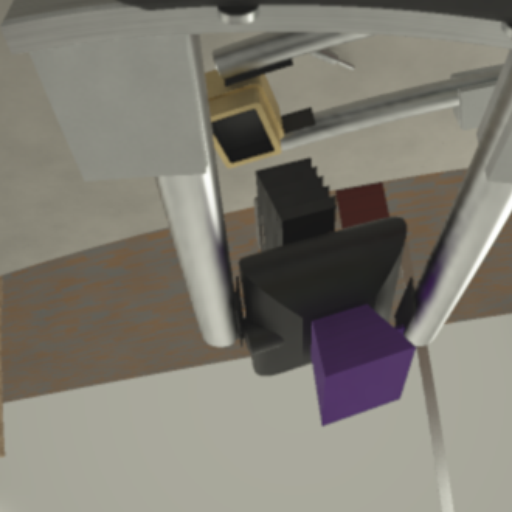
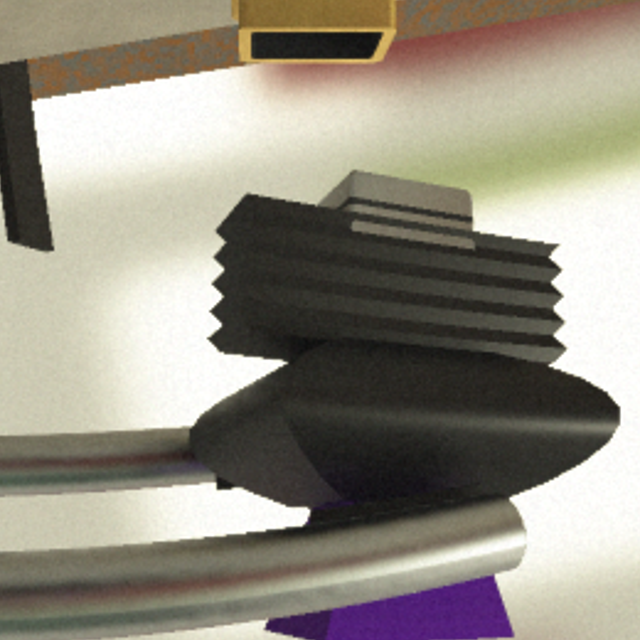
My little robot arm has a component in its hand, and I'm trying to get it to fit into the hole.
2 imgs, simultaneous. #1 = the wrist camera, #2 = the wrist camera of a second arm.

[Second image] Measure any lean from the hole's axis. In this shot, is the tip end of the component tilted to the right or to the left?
It's tilted to the right.
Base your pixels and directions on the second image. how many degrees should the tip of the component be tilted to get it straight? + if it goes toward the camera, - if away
+16°
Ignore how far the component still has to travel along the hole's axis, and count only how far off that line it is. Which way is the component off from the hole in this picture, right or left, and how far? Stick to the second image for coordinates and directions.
Right, 12.9 mm
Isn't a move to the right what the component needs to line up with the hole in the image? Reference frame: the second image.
No
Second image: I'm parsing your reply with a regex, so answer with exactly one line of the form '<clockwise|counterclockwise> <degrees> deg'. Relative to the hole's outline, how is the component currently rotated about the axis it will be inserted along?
clockwise 17 deg
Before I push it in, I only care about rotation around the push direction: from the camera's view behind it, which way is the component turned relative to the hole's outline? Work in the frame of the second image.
Clockwise
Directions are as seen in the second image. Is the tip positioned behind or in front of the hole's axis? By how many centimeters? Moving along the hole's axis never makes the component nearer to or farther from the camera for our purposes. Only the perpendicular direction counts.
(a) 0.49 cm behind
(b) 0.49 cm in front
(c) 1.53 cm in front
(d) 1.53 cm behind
b
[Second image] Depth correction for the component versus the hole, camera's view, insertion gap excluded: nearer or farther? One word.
farther
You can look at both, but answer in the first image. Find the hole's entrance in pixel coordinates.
(242, 137)
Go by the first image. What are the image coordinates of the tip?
(278, 214)
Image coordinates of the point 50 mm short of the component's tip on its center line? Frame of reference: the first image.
(336, 327)
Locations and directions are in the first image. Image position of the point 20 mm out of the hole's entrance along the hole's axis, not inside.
(246, 178)
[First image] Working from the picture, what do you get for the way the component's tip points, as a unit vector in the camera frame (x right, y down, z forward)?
[-0.35, -0.82, 0.45]
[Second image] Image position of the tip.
(392, 198)
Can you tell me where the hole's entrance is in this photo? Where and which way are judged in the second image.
(314, 46)
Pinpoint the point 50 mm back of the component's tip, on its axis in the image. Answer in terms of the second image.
(389, 497)
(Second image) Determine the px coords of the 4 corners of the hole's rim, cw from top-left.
(250, 31), (384, 31), (371, 59), (250, 59)
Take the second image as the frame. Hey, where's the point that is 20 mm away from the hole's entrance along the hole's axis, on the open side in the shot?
(316, 155)
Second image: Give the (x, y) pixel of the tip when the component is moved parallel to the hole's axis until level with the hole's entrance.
(386, 35)
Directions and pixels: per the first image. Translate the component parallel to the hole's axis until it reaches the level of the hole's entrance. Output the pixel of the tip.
(270, 153)
